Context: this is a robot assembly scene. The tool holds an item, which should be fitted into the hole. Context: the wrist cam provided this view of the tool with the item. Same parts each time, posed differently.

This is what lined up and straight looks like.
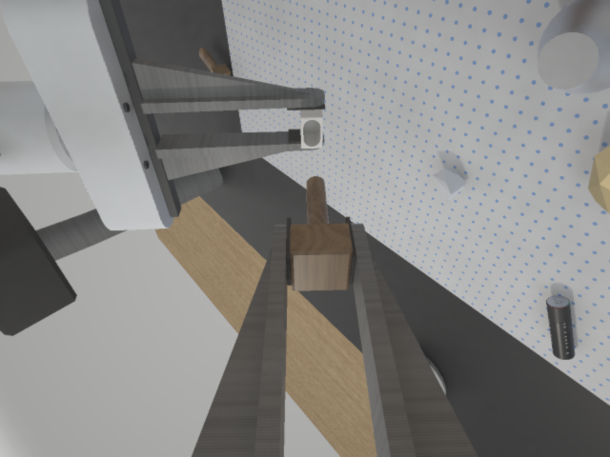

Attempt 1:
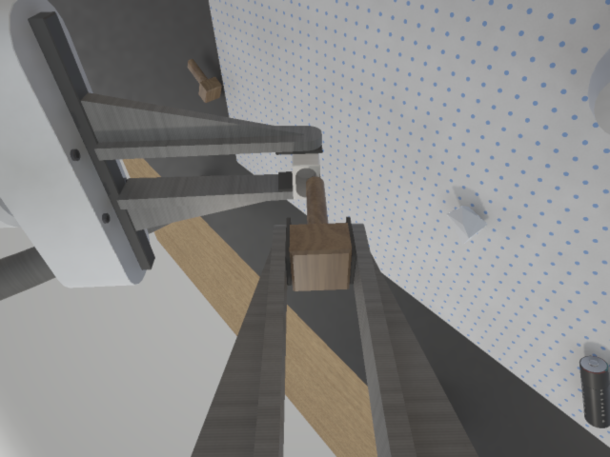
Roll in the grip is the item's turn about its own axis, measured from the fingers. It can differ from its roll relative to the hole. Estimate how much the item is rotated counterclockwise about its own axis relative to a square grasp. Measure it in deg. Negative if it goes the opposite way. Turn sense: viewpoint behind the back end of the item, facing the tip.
1.3
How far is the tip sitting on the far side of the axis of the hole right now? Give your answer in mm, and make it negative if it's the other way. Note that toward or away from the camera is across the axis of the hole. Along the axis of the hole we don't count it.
2
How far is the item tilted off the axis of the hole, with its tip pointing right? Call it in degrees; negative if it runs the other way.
-0.3
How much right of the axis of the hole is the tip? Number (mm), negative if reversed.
4
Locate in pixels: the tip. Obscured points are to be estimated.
(315, 190)
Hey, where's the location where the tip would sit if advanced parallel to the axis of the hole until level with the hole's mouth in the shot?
(314, 186)
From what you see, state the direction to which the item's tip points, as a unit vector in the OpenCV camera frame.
[-0.02, -0.67, 0.75]

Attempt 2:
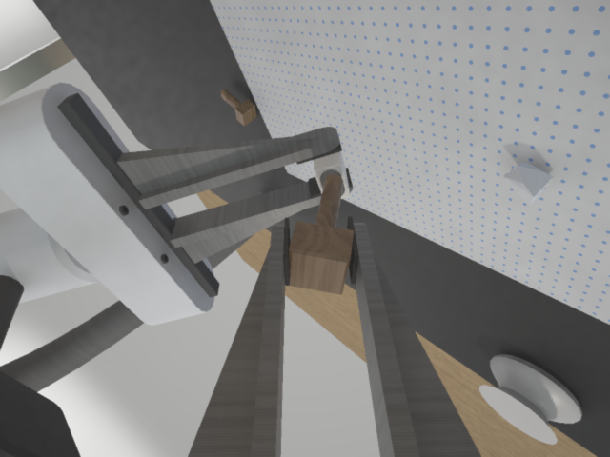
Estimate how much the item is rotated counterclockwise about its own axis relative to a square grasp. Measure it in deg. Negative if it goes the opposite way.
-4.2
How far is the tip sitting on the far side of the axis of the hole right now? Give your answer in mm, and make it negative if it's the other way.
0
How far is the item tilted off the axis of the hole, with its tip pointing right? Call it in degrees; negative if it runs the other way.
11.2
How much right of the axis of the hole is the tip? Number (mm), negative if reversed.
0
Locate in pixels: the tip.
(333, 188)
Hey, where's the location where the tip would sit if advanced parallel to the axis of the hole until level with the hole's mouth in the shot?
(332, 185)
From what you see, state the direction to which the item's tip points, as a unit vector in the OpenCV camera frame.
[0.17, -0.70, 0.70]

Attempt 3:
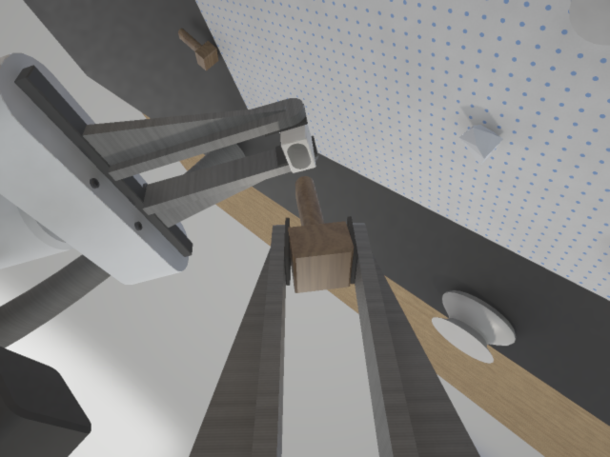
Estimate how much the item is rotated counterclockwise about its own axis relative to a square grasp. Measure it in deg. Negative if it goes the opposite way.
0.5
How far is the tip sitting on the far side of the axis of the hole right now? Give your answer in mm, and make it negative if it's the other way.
3
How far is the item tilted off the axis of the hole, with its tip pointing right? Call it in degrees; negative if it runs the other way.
-3.5
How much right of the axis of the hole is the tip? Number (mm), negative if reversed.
1
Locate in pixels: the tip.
(304, 190)
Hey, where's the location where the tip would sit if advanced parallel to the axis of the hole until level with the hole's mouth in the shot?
(301, 161)
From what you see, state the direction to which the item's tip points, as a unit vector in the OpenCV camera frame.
[-0.14, -0.67, 0.73]

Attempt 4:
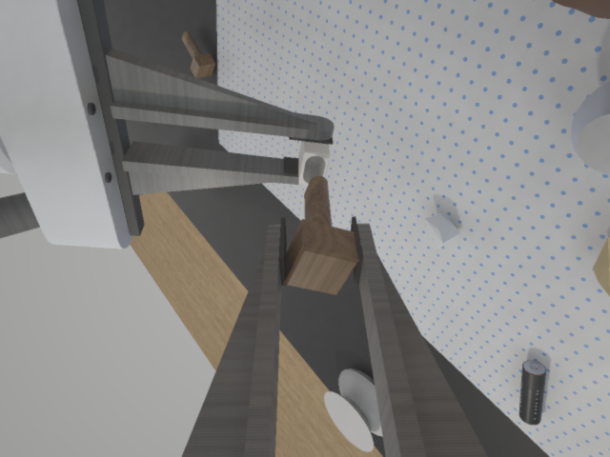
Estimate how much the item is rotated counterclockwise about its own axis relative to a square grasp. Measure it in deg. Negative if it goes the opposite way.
-20.0
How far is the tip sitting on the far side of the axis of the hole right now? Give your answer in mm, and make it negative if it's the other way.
0
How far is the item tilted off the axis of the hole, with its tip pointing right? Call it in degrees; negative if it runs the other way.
0.0
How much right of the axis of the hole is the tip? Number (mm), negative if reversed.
0
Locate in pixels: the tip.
(315, 189)
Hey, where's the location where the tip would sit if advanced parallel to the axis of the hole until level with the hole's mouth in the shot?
(314, 171)
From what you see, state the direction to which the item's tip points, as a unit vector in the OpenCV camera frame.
[-0.01, -0.68, 0.73]

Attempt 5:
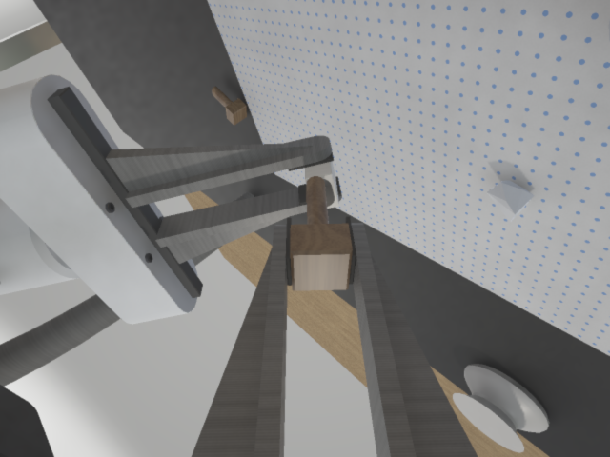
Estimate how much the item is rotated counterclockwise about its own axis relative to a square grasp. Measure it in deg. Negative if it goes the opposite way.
0.0
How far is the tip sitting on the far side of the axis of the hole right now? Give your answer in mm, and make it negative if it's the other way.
-2
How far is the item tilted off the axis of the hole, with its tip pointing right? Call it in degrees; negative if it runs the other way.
0.0
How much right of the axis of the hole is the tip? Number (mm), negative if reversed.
-3
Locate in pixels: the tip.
(315, 189)
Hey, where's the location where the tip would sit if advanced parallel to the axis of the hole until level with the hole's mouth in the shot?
(315, 189)
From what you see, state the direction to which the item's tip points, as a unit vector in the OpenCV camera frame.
[-0.02, -0.67, 0.74]

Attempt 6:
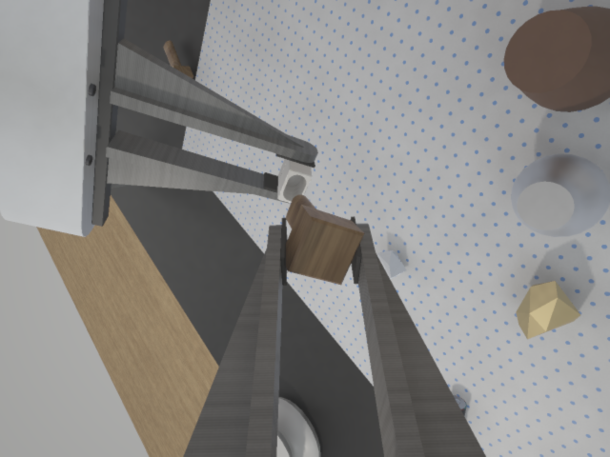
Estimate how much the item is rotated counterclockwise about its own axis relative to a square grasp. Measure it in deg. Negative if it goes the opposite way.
-22.8
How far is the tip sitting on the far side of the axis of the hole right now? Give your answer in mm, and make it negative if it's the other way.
-2
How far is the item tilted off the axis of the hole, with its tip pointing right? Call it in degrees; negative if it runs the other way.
-11.1
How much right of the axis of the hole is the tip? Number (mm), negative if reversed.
1
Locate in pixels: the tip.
(297, 209)
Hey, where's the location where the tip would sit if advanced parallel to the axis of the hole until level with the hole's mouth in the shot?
(296, 185)
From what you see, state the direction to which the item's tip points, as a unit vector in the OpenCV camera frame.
[-0.23, -0.35, 0.91]

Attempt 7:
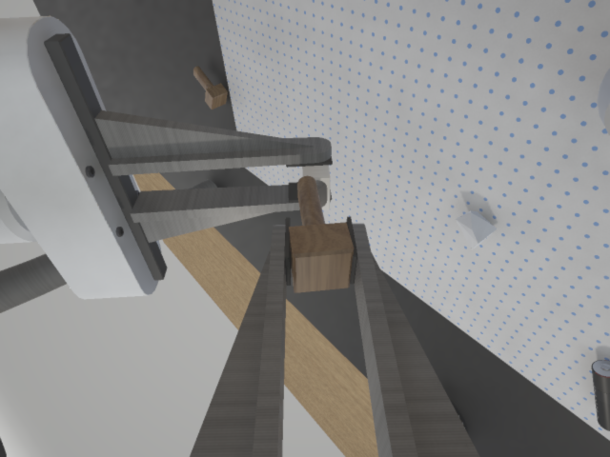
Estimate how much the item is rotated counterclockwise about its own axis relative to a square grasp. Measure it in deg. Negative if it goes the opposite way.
0.0
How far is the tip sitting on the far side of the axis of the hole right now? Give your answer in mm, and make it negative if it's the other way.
-4
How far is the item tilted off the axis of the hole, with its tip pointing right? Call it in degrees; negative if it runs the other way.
-5.4
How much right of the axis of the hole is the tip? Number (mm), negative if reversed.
-4
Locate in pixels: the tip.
(306, 189)
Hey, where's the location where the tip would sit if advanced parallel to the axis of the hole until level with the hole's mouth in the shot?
(306, 188)
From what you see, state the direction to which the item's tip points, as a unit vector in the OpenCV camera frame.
[-0.11, -0.68, 0.73]
